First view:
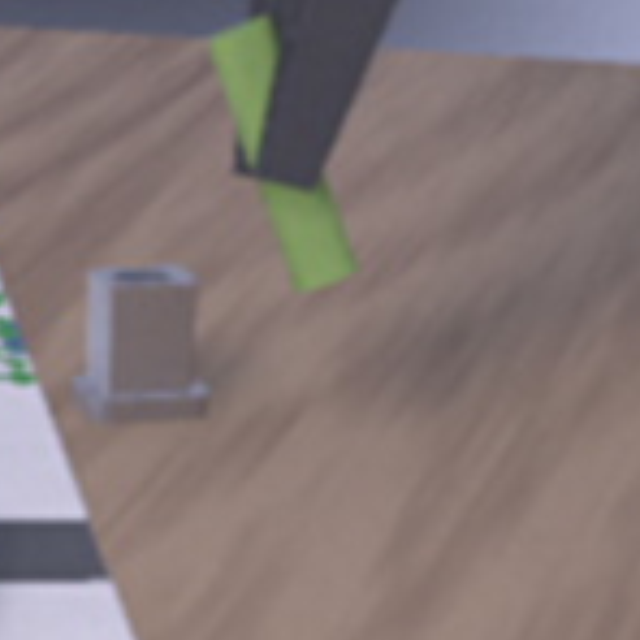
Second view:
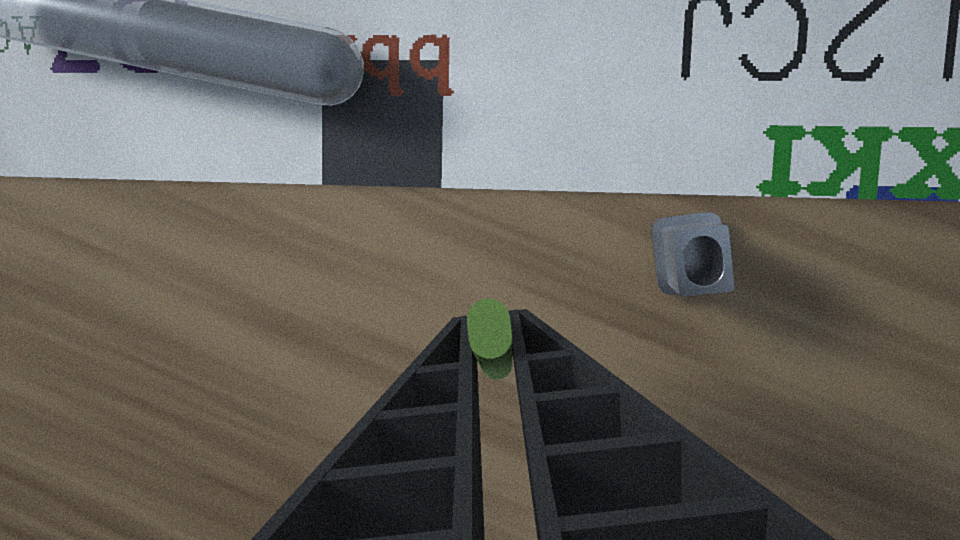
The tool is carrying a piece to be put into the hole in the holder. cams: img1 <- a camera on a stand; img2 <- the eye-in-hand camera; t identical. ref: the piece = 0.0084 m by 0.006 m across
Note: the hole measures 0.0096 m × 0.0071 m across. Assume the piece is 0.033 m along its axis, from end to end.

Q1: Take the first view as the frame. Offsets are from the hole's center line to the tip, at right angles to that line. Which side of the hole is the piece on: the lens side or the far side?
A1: the lens side

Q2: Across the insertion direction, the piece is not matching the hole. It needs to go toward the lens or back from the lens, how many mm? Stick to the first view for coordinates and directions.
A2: Back from the lens, 35.1 mm.

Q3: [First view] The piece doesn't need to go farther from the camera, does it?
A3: Yes, it does.

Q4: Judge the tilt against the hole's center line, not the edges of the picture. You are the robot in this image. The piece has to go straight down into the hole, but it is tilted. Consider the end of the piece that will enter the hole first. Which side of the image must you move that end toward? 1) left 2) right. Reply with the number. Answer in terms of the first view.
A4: 1

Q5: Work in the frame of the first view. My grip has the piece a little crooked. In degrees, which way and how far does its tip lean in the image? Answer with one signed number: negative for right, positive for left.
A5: -22°

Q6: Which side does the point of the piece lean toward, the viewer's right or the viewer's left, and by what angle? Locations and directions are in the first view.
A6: The viewer's right, 22°

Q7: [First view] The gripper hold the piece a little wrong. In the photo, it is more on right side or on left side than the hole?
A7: Right side

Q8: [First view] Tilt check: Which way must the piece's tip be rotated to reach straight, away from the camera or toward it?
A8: The tip must be rotated 2° away from the camera.
